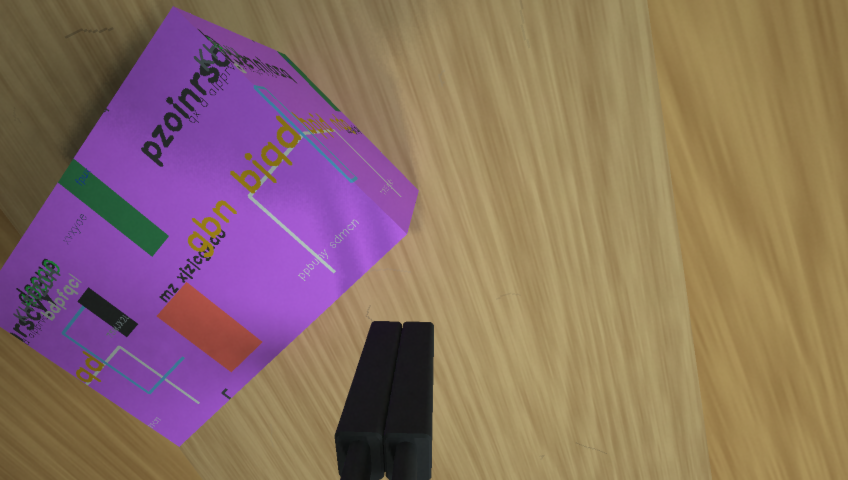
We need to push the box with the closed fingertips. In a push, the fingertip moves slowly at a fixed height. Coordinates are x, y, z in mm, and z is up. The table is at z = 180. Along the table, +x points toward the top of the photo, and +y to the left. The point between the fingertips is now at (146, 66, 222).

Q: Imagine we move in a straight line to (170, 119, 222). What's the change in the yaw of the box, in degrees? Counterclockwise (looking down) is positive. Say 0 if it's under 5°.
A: 0

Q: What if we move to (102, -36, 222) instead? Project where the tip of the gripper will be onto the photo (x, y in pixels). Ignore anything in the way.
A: (713, 459)

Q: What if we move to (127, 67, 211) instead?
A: (403, 367)

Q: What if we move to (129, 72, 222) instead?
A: (387, 385)

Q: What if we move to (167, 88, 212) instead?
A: (335, 260)
